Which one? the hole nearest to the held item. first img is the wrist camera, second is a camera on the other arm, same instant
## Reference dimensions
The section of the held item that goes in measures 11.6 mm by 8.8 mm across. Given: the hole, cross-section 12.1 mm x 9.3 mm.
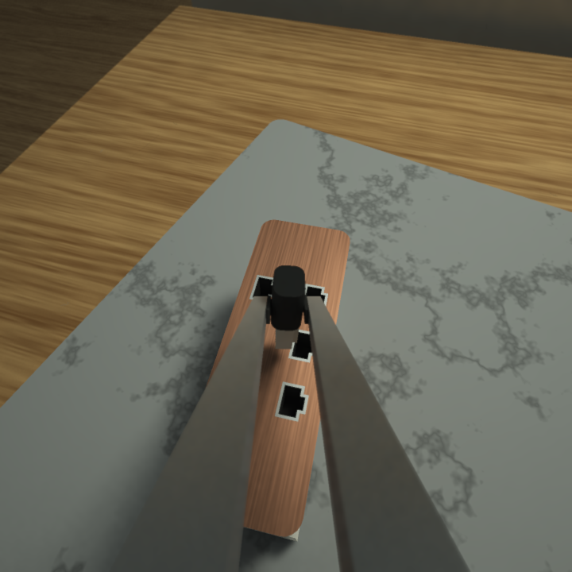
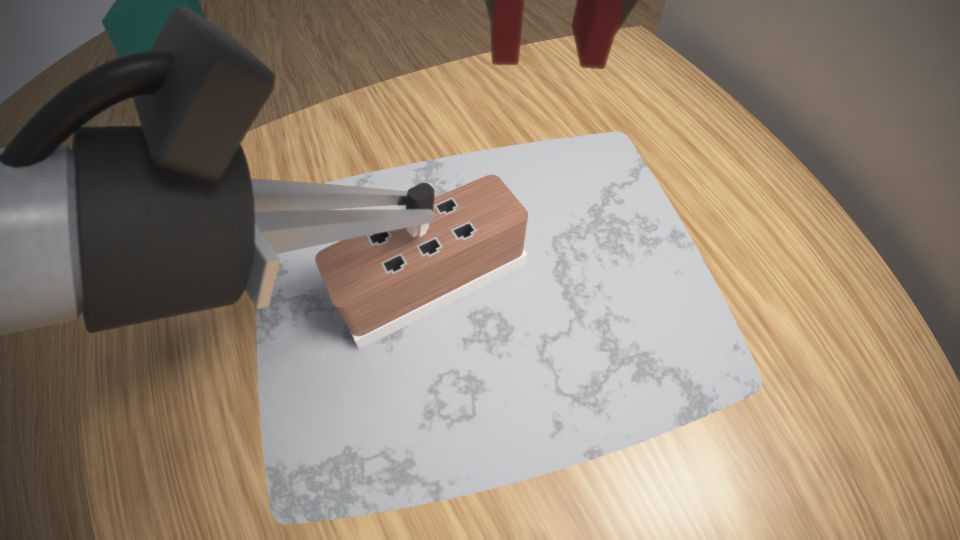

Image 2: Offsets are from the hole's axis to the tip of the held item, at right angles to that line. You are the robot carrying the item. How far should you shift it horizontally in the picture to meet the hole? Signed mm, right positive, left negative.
+5 mm

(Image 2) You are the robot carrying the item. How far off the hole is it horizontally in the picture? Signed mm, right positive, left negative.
-5 mm

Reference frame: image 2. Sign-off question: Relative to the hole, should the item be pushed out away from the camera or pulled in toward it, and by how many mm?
In toward the camera, 6 mm

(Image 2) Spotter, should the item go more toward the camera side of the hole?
Yes

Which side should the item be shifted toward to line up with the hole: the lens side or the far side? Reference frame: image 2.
the lens side

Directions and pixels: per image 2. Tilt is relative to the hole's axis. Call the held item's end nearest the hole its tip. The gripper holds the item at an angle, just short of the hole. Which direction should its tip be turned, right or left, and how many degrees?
Right, 10 degrees

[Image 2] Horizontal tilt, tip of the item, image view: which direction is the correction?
Right

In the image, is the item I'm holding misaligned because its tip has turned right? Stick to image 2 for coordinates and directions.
No

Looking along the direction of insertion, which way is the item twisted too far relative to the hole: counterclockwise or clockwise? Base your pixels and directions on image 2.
counterclockwise

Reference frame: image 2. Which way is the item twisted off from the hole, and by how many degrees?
Counterclockwise, 13°

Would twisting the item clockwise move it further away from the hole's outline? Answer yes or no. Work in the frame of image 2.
No
